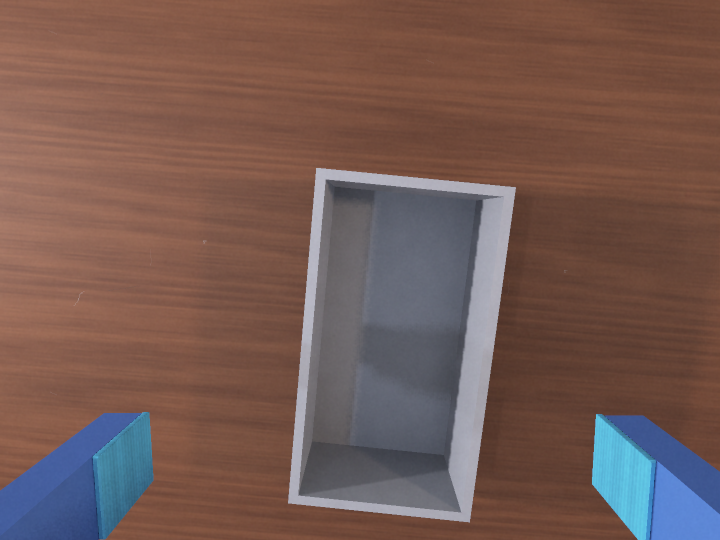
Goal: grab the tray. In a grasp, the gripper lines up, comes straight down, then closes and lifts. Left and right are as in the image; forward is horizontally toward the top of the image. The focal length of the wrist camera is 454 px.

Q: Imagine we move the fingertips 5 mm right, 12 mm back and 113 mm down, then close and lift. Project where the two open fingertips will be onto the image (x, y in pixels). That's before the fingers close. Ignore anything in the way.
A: [273, 352] and [488, 353]

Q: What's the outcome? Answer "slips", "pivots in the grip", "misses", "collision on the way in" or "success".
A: success
